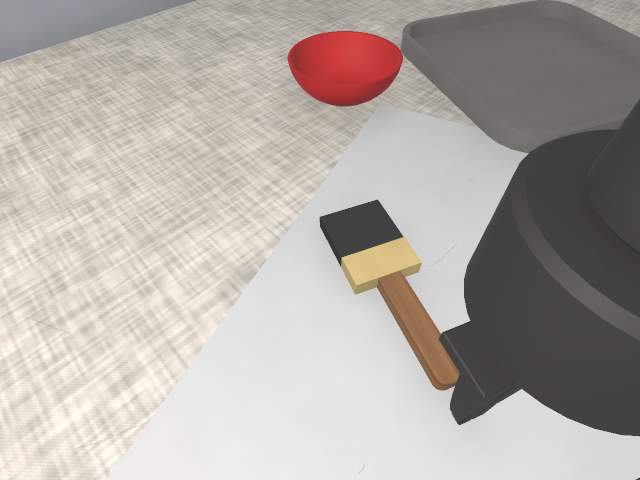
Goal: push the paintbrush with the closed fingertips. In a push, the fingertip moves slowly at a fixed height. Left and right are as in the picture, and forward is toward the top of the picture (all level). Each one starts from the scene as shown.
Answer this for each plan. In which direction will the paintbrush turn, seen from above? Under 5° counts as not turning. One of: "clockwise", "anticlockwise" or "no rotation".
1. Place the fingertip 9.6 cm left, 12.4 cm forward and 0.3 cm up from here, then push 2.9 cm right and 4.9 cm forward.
clockwise
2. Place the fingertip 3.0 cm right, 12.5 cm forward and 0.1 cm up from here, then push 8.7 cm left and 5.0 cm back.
clockwise
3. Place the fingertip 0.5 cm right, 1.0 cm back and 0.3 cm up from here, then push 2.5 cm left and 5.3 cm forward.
no rotation
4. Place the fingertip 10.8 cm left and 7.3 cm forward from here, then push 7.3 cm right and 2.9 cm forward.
no rotation
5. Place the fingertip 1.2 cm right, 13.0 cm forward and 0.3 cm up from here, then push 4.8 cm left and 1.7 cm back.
anticlockwise
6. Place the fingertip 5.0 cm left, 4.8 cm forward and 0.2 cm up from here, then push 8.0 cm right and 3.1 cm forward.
anticlockwise
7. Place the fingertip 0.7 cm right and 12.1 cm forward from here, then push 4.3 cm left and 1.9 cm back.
no rotation
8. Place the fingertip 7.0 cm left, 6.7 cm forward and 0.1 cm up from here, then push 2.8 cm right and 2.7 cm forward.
no rotation
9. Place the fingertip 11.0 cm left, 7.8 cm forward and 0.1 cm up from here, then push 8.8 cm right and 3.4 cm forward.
clockwise
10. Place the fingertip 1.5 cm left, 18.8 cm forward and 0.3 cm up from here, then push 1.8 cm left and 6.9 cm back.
anticlockwise
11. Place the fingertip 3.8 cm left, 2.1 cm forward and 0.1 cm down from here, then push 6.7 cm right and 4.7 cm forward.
anticlockwise
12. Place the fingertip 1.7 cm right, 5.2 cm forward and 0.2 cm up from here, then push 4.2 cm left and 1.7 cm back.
clockwise
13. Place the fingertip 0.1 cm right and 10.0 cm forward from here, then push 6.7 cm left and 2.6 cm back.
clockwise
